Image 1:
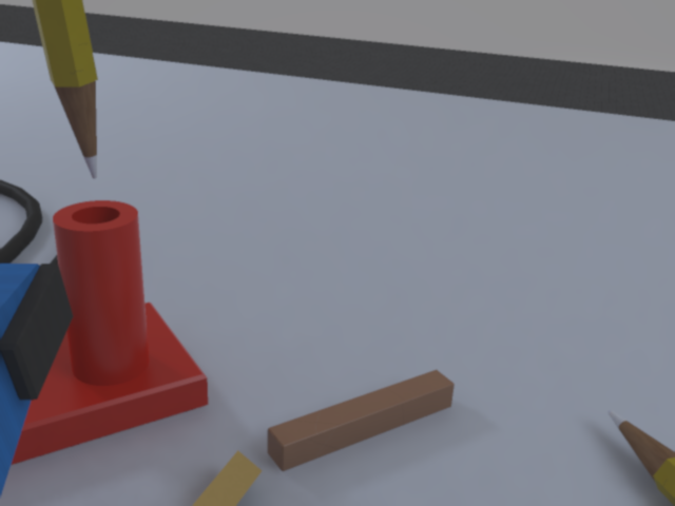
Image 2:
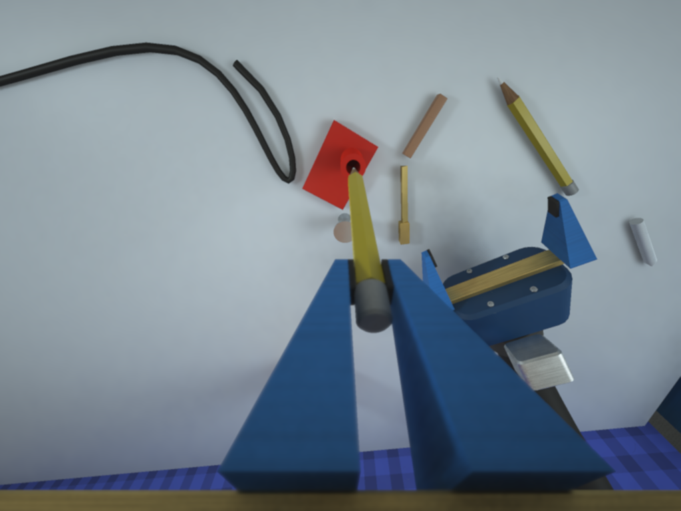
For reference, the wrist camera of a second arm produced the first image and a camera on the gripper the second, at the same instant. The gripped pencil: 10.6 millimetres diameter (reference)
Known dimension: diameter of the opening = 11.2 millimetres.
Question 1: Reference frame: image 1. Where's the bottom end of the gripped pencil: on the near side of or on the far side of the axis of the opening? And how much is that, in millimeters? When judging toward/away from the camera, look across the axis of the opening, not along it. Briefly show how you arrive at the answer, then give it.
Leading end at [94, 177], opening at [96, 214]
Gap along the axis ≈ 9.2 mm
Pushed straight in, it lands at [98, 213]
Its miss has a component of 1.0 px to the far side
Scale that way ≈ 1.54 px/mm
Offset = 1.0 / 1.54 = 0.6 mm
Answer: far side, 0.6 mm

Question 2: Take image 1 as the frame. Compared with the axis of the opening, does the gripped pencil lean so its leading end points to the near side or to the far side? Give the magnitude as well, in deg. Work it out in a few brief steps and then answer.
If it were straight, the gripped pencil would be seen about 71° from end-on
It's seen about 66° from end-on
Its tail end leans 71 - 66 = 5° to the near side, so its leading end points to the far side
Answer: far side, 5 deg
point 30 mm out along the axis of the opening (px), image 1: [83, 90]
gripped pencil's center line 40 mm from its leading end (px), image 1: [58, 4]
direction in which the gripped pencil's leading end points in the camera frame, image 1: [0.02, 0.85, 0.53]
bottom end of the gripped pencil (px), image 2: [353, 168]
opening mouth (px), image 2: [353, 167]
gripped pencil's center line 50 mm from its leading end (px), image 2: [357, 196]
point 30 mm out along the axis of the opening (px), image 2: [355, 175]
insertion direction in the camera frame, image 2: [0.01, -0.49, 0.87]
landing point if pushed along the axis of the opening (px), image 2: [353, 166]
